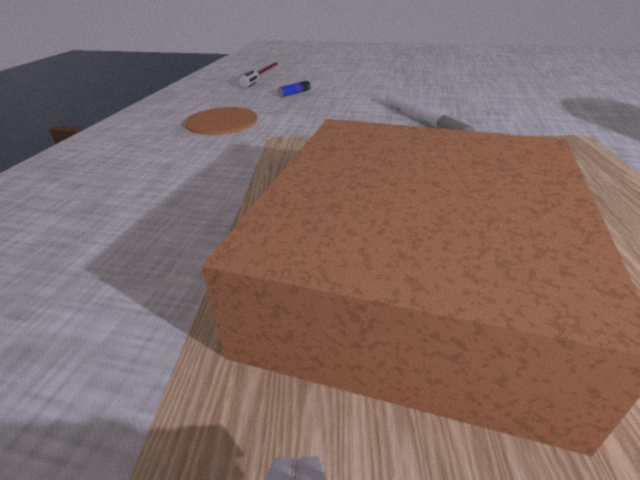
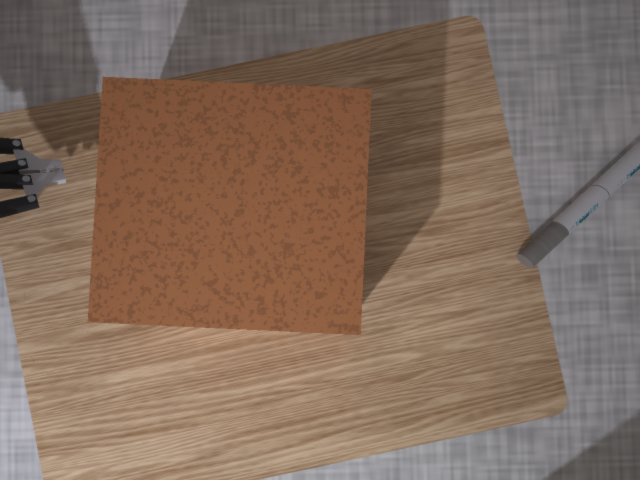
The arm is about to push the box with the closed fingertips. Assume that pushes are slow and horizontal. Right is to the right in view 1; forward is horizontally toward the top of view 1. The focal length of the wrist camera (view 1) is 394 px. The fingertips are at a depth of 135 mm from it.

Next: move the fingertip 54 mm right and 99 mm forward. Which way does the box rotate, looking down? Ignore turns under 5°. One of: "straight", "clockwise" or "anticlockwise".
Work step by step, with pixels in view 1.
The push goes from [297, 470] to [404, 274].
In view 1, it goes mostly up.
The center of mass is at [417, 234]. Projected to the push's height, it's at [416, 242].
The push's line passes through the center of mass.
Pushing up, through the center of mass, slides it with almost no turn.
Answer: straight

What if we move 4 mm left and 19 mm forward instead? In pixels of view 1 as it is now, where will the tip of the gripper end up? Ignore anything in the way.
[289, 417]
